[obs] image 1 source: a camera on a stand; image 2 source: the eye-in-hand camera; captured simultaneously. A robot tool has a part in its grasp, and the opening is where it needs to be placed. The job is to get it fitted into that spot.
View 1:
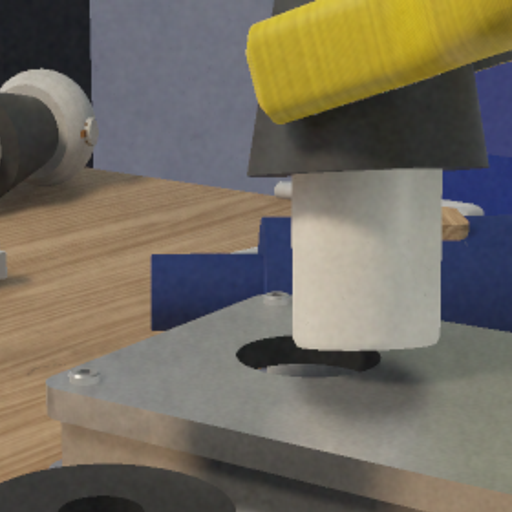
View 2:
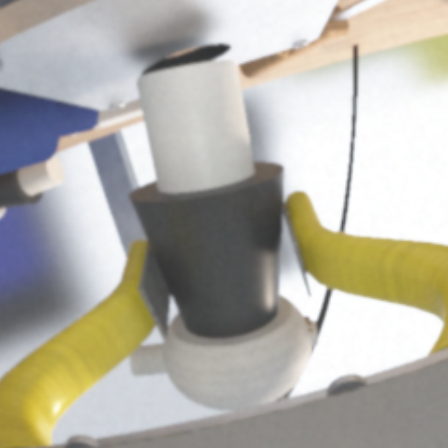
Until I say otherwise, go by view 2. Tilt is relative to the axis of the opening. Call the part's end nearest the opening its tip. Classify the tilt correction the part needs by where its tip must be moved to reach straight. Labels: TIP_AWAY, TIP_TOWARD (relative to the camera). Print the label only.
TIP_AWAY
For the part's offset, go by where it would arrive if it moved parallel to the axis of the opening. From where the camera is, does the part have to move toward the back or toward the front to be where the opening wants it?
back
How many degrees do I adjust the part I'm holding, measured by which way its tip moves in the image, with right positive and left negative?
-7.7°
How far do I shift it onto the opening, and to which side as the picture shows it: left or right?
0.8 mm to the right
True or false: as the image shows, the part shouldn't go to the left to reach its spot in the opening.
True
